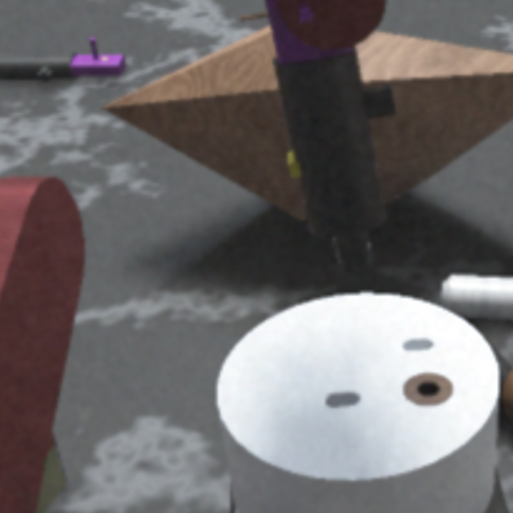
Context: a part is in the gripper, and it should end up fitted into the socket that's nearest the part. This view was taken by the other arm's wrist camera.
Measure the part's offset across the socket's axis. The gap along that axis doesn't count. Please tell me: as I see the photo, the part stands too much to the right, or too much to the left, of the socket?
Too much to the right
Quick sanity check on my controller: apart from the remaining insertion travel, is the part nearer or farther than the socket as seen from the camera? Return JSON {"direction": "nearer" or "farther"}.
{"direction": "nearer"}
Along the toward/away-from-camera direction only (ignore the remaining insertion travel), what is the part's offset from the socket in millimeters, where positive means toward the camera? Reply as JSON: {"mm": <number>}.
{"mm": 2}
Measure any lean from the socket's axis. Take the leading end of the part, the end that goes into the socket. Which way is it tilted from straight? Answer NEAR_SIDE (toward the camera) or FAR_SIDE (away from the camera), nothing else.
NEAR_SIDE
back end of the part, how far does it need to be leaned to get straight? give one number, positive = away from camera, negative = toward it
-6°
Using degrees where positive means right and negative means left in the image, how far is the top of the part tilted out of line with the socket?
-7°
